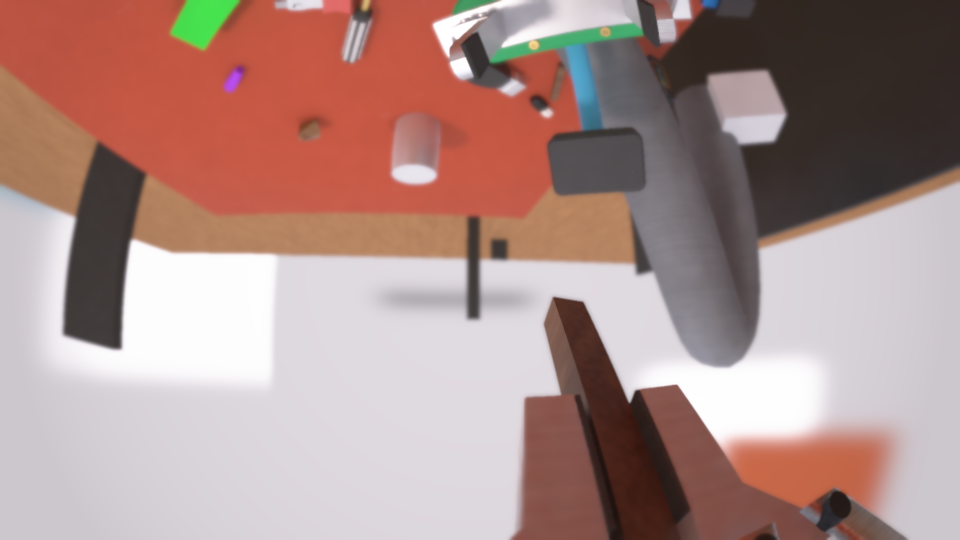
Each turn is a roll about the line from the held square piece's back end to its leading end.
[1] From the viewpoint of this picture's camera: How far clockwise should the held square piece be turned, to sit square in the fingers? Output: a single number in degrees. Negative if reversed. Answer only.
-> -11
